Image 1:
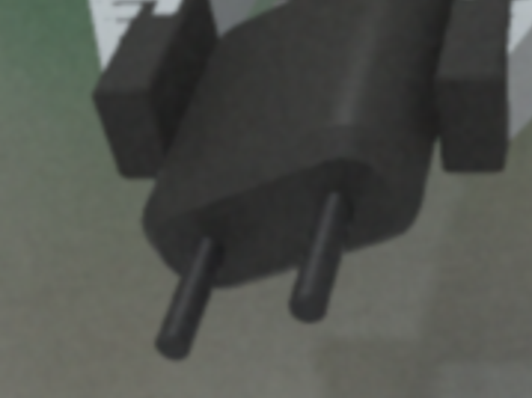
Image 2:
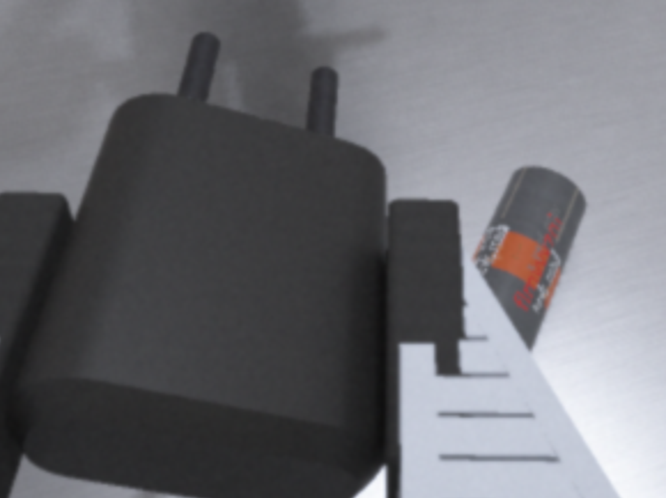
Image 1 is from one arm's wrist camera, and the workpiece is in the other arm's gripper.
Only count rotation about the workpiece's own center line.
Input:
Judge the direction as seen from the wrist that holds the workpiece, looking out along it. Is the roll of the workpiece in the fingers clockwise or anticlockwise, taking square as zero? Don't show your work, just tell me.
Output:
Clockwise

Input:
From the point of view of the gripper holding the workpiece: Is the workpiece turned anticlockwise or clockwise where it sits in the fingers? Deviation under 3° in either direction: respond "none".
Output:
Clockwise
